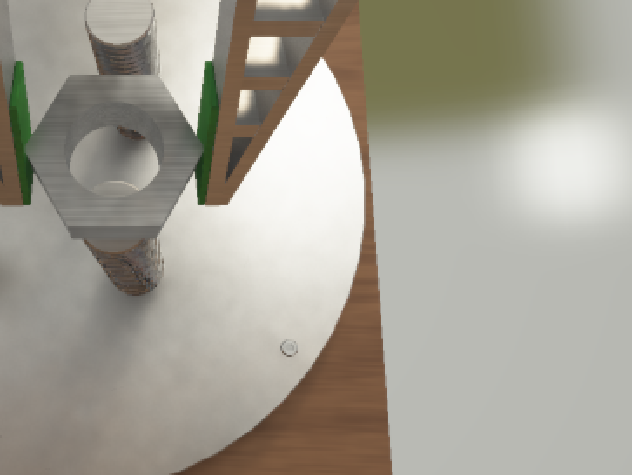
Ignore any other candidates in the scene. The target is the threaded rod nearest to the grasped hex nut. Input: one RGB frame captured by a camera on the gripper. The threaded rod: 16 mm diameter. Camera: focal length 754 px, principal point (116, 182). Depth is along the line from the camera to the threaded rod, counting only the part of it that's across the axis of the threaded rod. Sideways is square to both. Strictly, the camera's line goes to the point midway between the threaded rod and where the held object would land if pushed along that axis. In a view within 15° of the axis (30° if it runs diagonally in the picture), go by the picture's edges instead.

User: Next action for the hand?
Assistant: Tilt the grasped hex nut's rear end 4° left and 5° farther from the camera, pivoting on its leading end. Move the grasped hex nut 3.4 mm left and 3.7 mm closer to the camera. Then guide it straight on.
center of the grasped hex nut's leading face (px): (114, 168)
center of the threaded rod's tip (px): (113, 216)
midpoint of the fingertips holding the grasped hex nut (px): (114, 182)
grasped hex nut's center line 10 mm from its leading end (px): (114, 154)
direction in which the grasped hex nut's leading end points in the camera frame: [0.00, 0.22, 0.97]

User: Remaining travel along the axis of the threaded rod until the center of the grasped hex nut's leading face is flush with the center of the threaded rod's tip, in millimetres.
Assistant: Unclear from nearly end-on: probably 14 to 31 mm. A side view would settle it.
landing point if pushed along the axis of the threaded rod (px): (123, 194)
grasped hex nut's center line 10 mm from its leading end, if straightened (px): (108, 151)
